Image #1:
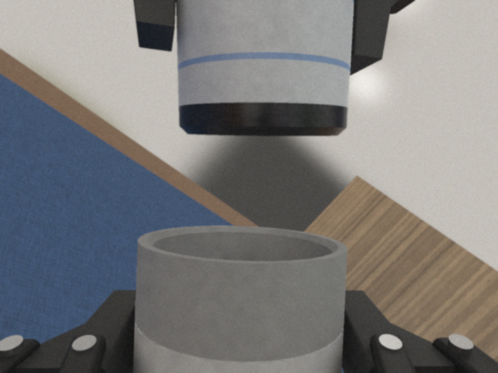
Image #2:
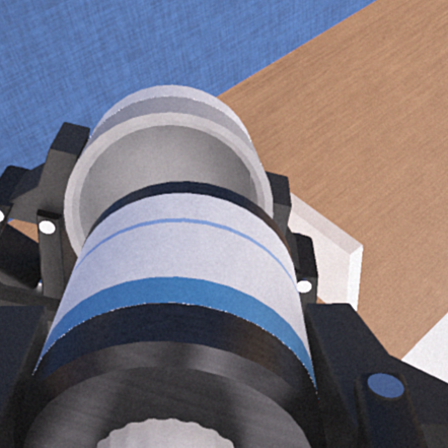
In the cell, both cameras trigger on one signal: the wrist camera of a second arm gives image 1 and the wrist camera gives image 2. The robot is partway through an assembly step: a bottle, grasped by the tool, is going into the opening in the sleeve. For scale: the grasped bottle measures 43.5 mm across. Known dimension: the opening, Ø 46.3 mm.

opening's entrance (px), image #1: (243, 239)
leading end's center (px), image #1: (262, 134)
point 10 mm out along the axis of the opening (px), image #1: (244, 201)
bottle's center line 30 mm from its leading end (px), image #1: (263, 15)
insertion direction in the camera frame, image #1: [-0.04, 1.00, 0.02]
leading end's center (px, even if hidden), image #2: (187, 268)
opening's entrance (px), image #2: (169, 214)
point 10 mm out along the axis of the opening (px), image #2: (168, 231)
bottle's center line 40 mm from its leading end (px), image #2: (171, 439)
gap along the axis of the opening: 28.2 mm
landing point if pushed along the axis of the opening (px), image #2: (185, 213)
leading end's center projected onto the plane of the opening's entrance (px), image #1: (257, 239)
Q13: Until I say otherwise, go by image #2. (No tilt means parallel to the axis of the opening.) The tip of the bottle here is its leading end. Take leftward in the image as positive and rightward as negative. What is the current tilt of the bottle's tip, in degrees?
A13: -4°
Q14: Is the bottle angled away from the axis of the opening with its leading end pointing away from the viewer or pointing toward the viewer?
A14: toward
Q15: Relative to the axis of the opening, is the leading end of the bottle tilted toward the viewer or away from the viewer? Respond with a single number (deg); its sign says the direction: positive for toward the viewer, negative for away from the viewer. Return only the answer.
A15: 8
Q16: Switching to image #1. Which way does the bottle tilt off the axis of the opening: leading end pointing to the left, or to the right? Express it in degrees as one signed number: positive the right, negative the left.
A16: 2
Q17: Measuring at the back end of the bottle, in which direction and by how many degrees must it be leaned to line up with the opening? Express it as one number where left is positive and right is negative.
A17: -2°
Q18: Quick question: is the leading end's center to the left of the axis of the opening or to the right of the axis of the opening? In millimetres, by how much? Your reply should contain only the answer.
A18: right, 3.9 mm
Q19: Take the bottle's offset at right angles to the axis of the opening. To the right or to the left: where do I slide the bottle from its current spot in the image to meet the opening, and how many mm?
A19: To the left, 3.9 mm
